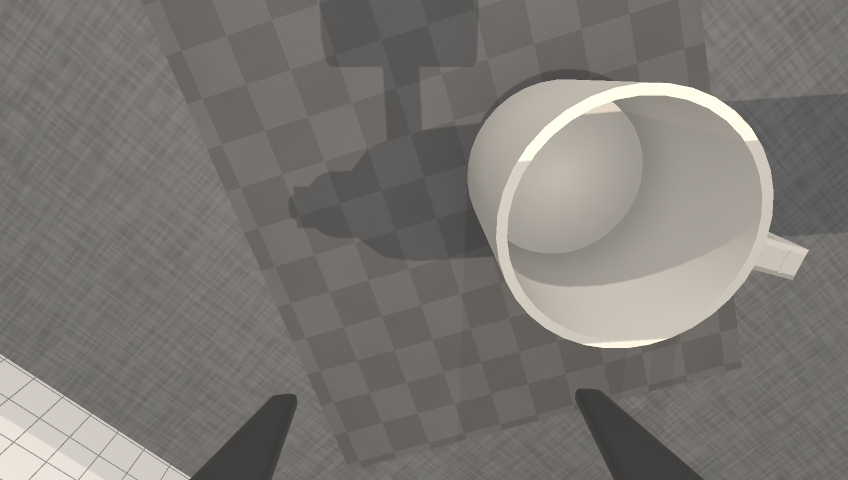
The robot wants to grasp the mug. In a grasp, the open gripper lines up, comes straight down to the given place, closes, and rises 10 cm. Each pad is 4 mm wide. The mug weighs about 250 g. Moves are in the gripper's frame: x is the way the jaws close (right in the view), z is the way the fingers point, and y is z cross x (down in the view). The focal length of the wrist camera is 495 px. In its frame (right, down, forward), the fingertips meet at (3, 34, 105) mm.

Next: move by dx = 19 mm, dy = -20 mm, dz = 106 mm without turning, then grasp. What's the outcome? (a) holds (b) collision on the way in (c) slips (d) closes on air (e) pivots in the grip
a

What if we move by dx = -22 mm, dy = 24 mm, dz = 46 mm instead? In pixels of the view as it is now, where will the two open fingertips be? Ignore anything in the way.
(266, 374) and (453, 370)
